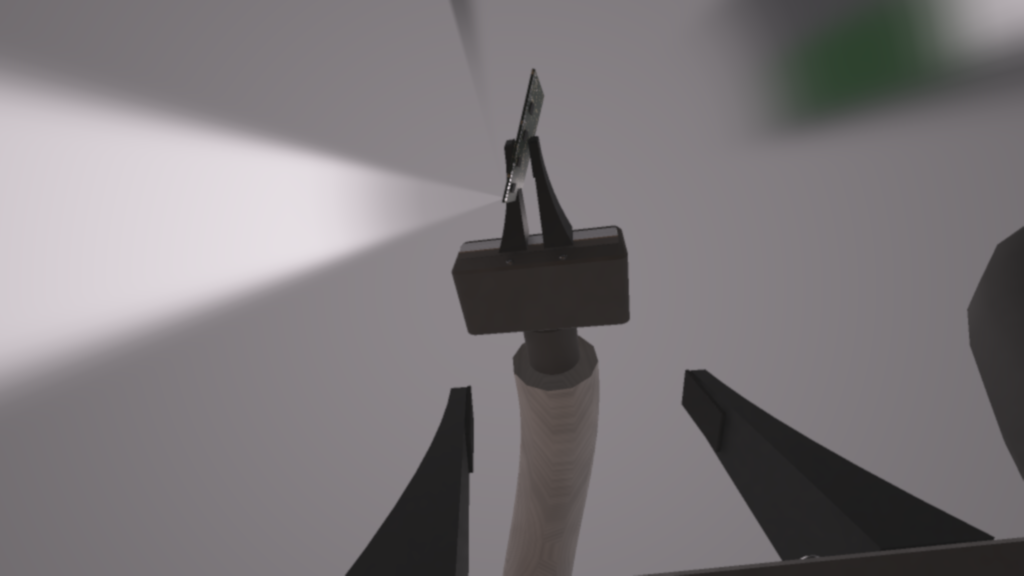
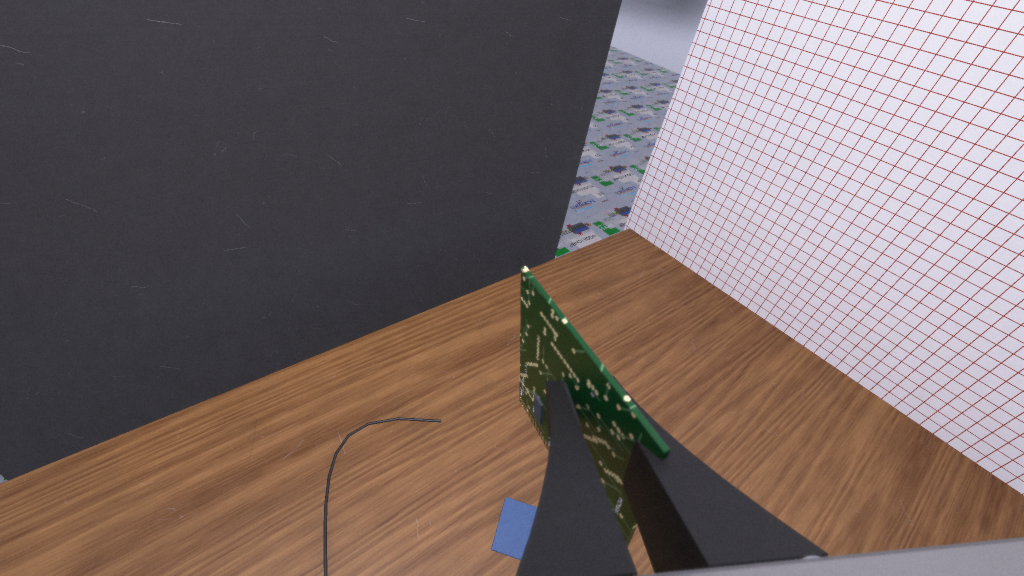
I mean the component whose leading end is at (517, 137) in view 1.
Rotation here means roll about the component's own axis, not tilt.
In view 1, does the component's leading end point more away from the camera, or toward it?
Toward

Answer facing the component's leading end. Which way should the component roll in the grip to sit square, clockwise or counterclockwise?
Counterclockwise

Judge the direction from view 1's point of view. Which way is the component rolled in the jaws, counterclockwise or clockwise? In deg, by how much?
Clockwise, 20 deg
